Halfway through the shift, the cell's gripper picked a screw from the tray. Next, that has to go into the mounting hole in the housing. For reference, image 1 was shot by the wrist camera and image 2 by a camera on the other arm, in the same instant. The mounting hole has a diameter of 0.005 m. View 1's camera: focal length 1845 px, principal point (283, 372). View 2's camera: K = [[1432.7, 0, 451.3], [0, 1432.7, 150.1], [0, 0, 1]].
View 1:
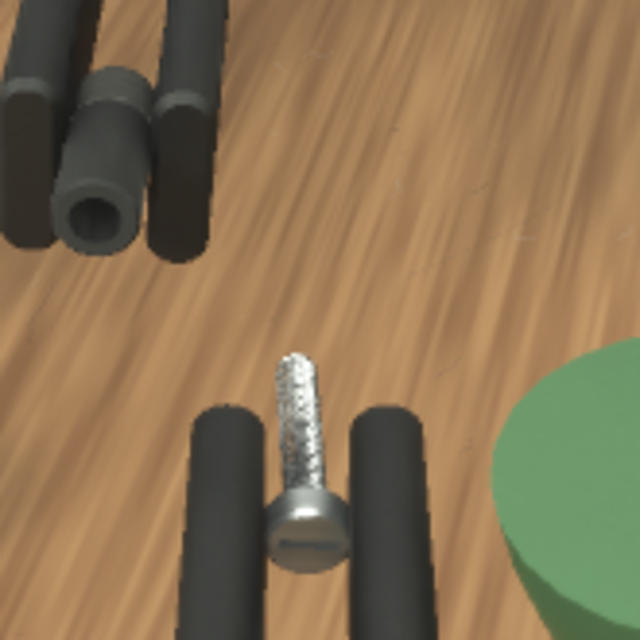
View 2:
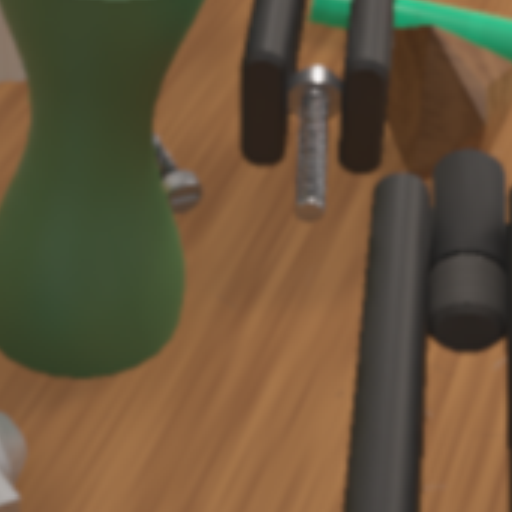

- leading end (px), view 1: (296, 369)
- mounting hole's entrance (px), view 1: (95, 220)
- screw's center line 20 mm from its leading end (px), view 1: (306, 509)
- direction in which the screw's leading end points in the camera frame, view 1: [-0.04, -0.61, 0.79]
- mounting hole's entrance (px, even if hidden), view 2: (469, 173)
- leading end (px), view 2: (309, 212)
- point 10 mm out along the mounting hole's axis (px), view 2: (469, 115)
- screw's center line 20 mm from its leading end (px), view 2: (314, 107)
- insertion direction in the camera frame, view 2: [-0.02, 0.69, -0.72]
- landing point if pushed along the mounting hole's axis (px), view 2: (306, 239)
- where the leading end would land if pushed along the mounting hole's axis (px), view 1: (296, 342)
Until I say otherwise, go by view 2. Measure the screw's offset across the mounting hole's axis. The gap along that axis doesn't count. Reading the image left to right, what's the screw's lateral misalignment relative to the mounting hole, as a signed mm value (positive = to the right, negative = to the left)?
-19 mm
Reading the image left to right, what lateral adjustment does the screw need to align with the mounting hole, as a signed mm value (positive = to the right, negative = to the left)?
+19 mm
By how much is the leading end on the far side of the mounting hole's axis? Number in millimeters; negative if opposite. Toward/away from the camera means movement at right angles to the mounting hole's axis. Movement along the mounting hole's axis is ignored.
+13
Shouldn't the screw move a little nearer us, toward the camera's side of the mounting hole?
Yes
